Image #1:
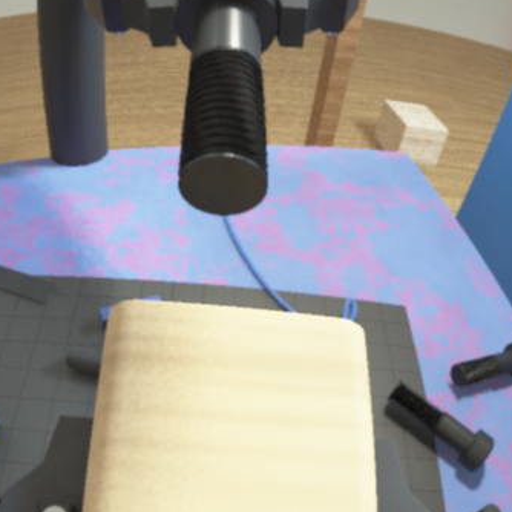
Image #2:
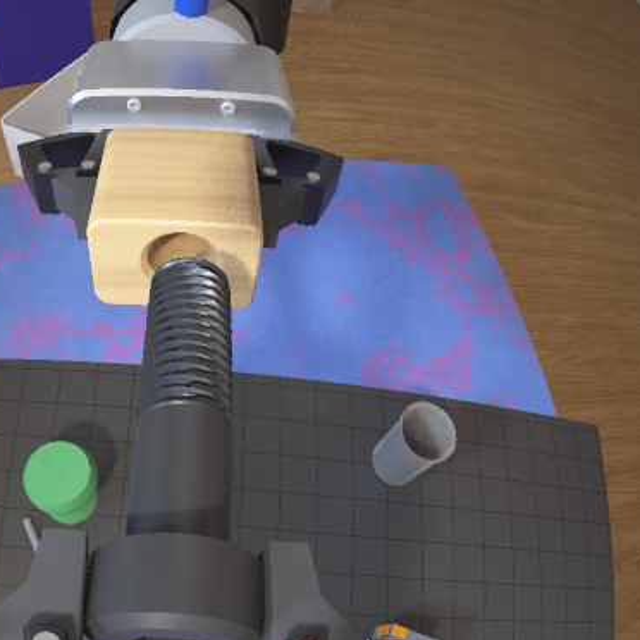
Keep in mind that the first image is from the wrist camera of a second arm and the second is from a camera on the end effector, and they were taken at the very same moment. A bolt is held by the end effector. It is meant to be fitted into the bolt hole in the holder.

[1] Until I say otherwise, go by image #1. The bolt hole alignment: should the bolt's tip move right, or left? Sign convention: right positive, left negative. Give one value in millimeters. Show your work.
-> Tip at [222, 189], bolt hole at [222, 345]
Gap along the axis ≈ 28.1 mm
Pushed straight in, it lands at [219, 295]
Its miss has a component of 4.5 px left
Scale that way ≈ 5.06 px/mm
Offset = 4.5 / 5.06 = 0.9 mm
Answer: 0.9
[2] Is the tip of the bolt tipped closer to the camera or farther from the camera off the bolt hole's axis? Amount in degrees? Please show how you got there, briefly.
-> Tip at [222, 189]
50 mm back along its center line: [225, 63]
If it were straight, that would be at [224, 70]
The difference has a component of 7.7 px closer to the camera
At about 2.95 px/mm, that's 7.7 / 2.95 = 2.6 mm
Its rear end leans asin(2.6 / 50) = 3° that way, so its tip points farther from the camera
Answer: 3° farther
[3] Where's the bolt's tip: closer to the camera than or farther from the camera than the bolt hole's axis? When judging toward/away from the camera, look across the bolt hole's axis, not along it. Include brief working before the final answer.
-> Image #1: tip at [222, 189], bolt hole at [222, 345]
Image #2: tip at [190, 285], bolt hole at [181, 263]
Let g be the gap along the axis, d the offset away from image #1's camera, and s the offset to the right in image #1
s ≈ -0.9 mm
In image #1 it looks 33.7 mm out along the axis: 0.87 g - 0.49 d = 33.7
In image #2 it looks 5.4 mm out along the axis: 0.68 g + 0.73 d - 0.06 s = 5.4
Solving: g = 28.1 mm, d = -18.9 mm
Answer: closer
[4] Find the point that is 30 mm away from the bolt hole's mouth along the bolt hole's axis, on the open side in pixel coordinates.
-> [225, 239]
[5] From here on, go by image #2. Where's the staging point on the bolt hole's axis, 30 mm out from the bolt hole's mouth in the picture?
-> [177, 338]
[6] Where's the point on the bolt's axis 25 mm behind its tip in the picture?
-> [187, 361]
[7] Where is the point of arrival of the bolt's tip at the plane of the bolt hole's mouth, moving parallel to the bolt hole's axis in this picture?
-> [192, 216]
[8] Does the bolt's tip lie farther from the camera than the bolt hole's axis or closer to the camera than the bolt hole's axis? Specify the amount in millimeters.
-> 18.6 mm closer
